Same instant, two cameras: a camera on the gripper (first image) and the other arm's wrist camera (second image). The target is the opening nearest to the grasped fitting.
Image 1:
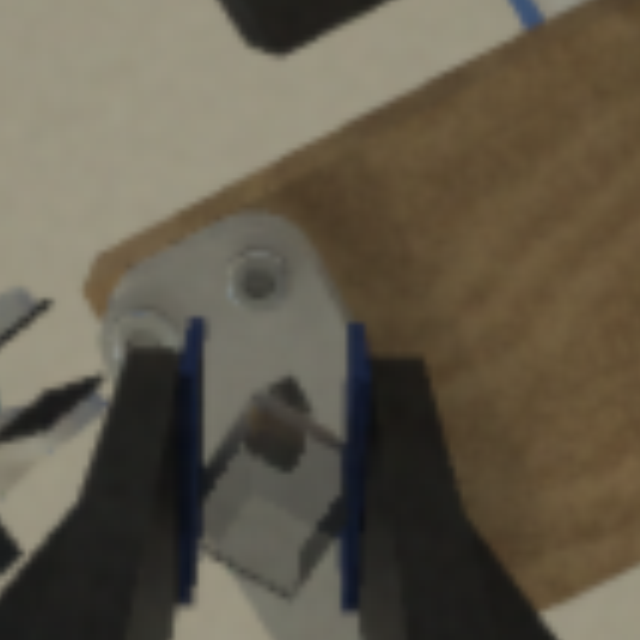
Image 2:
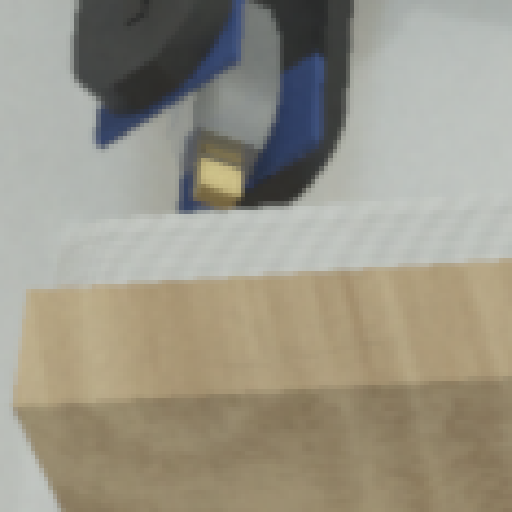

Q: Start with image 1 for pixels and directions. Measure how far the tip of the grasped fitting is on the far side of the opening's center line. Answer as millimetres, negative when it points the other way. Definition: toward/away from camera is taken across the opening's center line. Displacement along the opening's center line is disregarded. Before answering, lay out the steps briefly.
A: Image 1: tip at (275, 414), opening at (290, 400)
Image 2: tip at (216, 198), opening at (261, 324)
Let g be the gap along the axis, d the offset away from image 1's camera, and s the offset to the right in image 1
s ≈ -1.4 mm
In image 1 it looks 1.3 mm out along the axis: 0.36 g + 0.93 d + 0.01 s = 1.3
In image 2 it looks 12.9 mm out along the axis: 0.74 g + 0.45 d - 0.5 s = 12.9
Solving: g = 20.4 mm, d = -6.5 mm
So: -6.5

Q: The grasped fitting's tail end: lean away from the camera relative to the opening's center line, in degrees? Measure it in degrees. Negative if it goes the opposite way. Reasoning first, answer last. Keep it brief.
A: If it were straight, the grasped fitting would be seen about 22° from end-on
It's seen about 22° from end-on
Its tail end leans 22 - 22 = 0°
So: 0

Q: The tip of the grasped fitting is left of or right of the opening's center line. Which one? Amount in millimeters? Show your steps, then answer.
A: Tip at (275, 414), opening at (290, 400)
Gap along the axis ≈ 20.3 mm
Pushed straight in, it lands at (277, 342)
Its miss has a component of 13.4 px left
Scale that way ≈ 9.49 px/mm
Offset = 13.4 / 9.49 = 1.4 mm
So: 1.4 mm left

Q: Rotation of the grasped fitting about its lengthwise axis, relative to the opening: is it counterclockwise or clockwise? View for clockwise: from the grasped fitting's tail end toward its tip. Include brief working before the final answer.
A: Across its tip, its midline runs from (255, 402) to (296, 426)
Matched to the opening, that would run from (264, 394) to (287, 434)
So it's rolled about 30° counterclockwise
So: counterclockwise

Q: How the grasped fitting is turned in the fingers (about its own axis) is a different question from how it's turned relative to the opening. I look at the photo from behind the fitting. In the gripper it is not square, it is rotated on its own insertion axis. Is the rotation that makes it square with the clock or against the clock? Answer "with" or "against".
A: against

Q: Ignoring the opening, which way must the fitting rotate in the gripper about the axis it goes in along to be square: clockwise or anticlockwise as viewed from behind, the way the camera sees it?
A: anticlockwise

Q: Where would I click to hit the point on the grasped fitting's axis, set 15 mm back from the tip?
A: (274, 479)

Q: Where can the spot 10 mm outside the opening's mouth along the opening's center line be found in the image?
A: (290, 436)

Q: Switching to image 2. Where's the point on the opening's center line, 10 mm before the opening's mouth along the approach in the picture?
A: (265, 251)

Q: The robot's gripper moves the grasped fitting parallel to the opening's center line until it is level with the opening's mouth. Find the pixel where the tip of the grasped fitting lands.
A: (205, 341)
